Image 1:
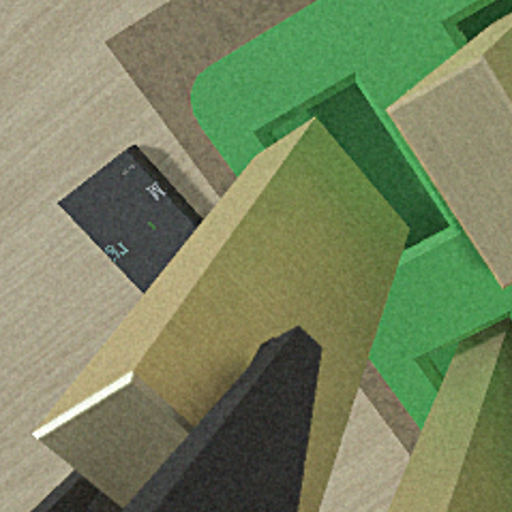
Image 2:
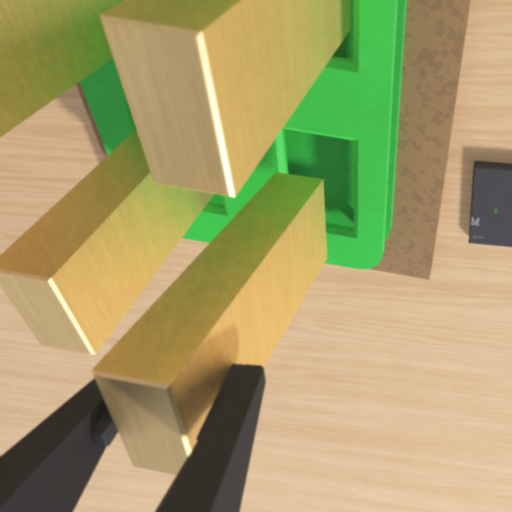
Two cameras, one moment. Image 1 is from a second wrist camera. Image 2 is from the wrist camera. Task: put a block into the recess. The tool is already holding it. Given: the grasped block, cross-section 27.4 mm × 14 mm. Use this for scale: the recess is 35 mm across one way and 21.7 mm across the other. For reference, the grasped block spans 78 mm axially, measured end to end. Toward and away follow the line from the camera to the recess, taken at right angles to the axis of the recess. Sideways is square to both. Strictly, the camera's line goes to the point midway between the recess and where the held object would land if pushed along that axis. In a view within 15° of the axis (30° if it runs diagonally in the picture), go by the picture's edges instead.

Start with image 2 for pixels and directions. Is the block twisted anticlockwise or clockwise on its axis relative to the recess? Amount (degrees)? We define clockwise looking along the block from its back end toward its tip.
3 degrees anticlockwise
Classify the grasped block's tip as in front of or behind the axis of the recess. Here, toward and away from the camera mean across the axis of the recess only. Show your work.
Image 2: tip at x=303, y=216, recess at x=318, y=186
Image 1: tip at x=335, y=192, recess at x=358, y=183
Let g be the gap along the axis, d the offset away from image 2's camera, and s the offset to the right in image 2
s ≈ 0.0 mm
In image 2 it looks 10.1 mm out along the axis: 0.65 g + 0.76 d = 10.1
In image 1 it looks 4.2 mm out along the axis: 0.43 g - 0.55 d + 0.72 s = 4.2
Solving: g = 12.8 mm, d = 2.4 mm
=> behind
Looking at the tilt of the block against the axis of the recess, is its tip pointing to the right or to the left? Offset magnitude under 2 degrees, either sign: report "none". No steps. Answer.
right
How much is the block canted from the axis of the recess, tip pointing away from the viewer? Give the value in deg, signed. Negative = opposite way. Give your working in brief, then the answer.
If it were straight, the block would be seen about 44° from end-on
It's seen about 38° from end-on
Its back end leans 44 - 38 = 6° toward the viewer, so its tip points away from the viewer
=> 6
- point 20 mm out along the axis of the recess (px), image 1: x=324, y=217
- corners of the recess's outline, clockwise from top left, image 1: x=264, y=135, x=352, y=83, x=449, y=230, x=363, y=275
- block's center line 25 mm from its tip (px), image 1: x=301, y=255
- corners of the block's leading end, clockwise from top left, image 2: x=278, y=173, x=322, y=179, x=325, y=255, x=286, y=248
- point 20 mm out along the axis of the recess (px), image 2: x=298, y=226
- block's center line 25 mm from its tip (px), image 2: x=268, y=263
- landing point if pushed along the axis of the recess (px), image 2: x=316, y=191
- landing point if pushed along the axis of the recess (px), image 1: x=356, y=172
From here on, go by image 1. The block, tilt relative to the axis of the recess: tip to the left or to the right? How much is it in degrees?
6 degrees left
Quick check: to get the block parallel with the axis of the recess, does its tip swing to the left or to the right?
right
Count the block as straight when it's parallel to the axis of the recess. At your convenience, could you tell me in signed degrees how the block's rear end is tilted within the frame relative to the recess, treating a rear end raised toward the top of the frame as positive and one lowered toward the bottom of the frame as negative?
-6°
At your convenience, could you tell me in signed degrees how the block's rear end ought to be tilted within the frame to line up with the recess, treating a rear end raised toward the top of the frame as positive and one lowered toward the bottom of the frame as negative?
+6°
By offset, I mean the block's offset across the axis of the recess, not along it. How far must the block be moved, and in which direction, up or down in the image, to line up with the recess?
2.4 mm down
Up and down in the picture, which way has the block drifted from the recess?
Up
